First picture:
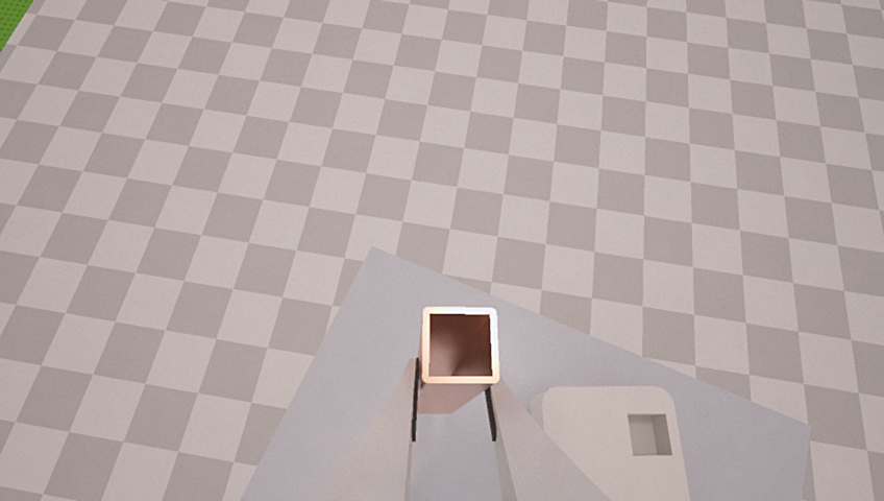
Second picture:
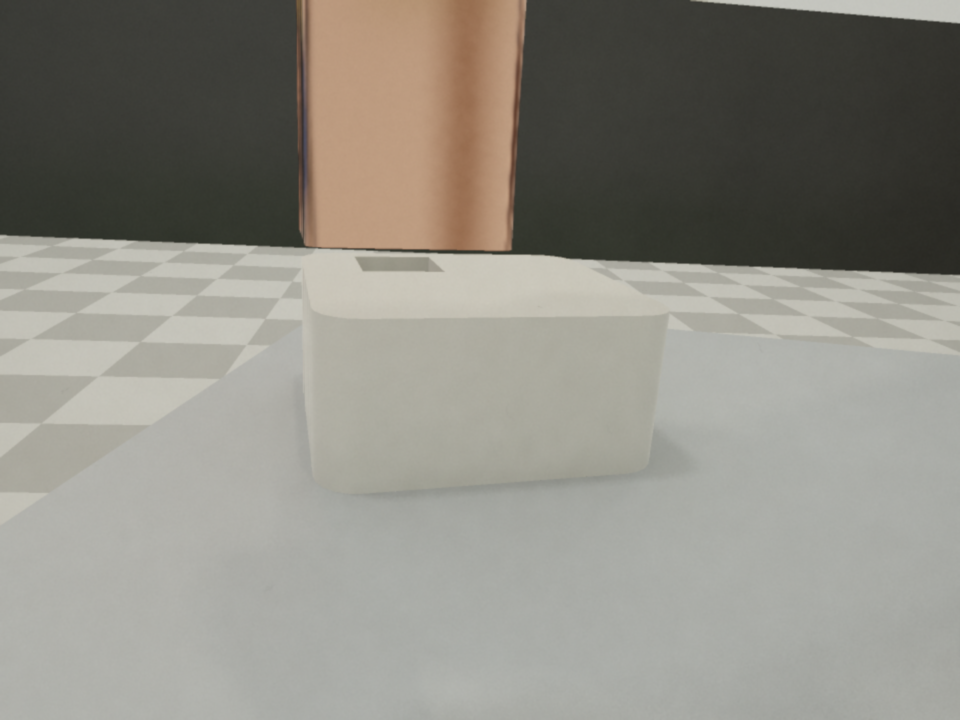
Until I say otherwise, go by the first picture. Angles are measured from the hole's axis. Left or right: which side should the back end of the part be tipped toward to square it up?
Left
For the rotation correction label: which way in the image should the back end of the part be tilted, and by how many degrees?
Left, 3°
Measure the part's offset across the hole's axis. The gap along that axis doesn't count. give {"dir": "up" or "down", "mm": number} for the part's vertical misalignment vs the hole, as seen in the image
{"dir": "up", "mm": 19.2}
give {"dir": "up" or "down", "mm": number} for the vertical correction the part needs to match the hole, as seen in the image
{"dir": "down", "mm": 19.2}
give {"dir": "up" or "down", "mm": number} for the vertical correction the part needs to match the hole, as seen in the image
{"dir": "down", "mm": 19.2}
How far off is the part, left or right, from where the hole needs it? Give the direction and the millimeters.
119.5 mm left
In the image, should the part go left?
No
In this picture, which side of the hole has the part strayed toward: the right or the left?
It has strayed toward the left.
